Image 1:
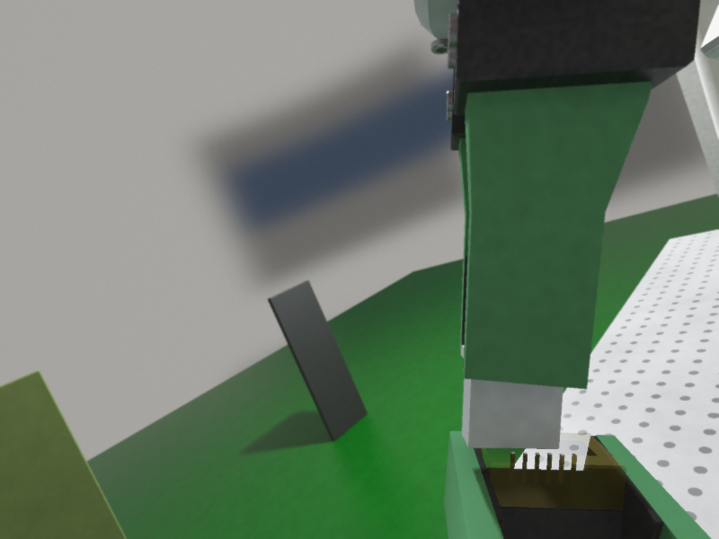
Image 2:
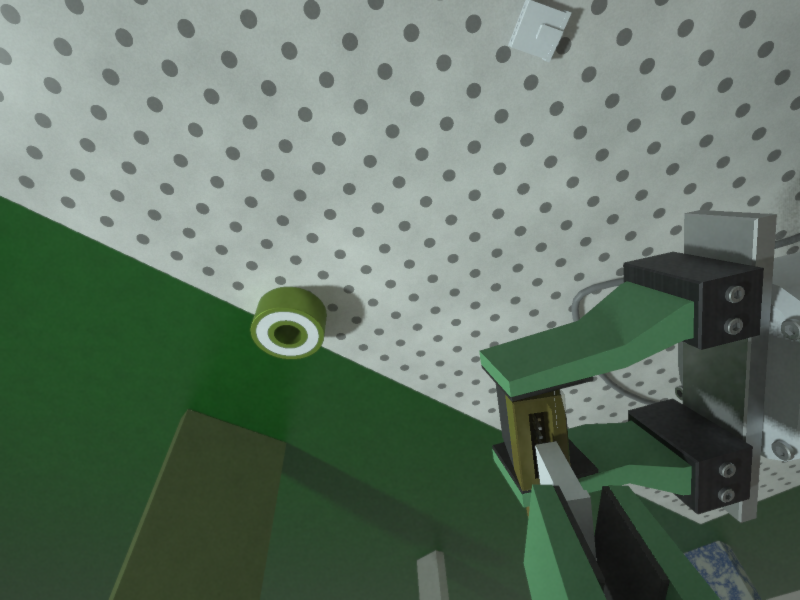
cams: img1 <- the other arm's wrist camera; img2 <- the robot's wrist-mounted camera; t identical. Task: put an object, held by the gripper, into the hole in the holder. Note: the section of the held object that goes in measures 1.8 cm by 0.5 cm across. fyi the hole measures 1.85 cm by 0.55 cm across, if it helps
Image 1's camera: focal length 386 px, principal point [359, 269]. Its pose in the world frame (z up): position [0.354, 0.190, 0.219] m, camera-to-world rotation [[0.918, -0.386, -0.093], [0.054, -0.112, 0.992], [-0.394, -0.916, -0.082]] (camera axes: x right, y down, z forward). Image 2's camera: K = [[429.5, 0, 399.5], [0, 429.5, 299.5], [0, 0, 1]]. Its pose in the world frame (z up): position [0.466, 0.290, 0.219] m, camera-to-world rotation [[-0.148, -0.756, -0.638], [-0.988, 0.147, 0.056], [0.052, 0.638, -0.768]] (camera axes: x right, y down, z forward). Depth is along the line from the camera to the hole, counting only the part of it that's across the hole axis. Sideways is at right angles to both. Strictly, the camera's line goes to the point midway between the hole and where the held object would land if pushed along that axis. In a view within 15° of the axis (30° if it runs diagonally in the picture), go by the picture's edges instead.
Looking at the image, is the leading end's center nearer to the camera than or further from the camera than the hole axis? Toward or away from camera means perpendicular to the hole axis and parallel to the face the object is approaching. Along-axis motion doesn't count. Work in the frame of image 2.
Further
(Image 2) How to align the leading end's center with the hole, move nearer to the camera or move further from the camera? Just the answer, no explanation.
Nearer
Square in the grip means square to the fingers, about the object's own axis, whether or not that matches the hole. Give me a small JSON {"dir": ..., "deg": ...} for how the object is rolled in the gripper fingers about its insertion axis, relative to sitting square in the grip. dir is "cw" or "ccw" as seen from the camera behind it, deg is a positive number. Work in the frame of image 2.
{"dir": "ccw", "deg": 12}
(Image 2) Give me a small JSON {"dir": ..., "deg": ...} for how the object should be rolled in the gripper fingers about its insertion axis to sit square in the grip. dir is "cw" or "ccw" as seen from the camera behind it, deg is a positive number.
{"dir": "cw", "deg": 12}
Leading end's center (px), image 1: [508, 442]
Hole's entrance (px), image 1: [544, 446]
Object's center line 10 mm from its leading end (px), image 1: [511, 395]
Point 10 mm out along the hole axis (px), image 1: [547, 400]
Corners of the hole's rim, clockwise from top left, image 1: [494, 438], [582, 440], [597, 455], [503, 453]
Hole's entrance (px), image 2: [543, 445]
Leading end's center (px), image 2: [549, 473]
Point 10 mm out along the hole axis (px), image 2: [557, 473]
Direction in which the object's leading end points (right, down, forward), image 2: [0.01, -0.28, 0.96]
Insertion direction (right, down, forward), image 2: [0.01, -0.28, 0.96]
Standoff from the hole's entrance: 1 mm
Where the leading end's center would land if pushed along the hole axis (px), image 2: [547, 470]
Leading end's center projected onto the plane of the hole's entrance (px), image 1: [508, 447]
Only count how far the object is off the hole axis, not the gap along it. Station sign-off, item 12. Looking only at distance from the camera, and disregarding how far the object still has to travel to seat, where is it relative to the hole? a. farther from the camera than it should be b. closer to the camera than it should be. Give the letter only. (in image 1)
b
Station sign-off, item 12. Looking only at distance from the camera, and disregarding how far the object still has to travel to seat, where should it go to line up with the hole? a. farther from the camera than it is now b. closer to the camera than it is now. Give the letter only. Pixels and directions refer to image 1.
a
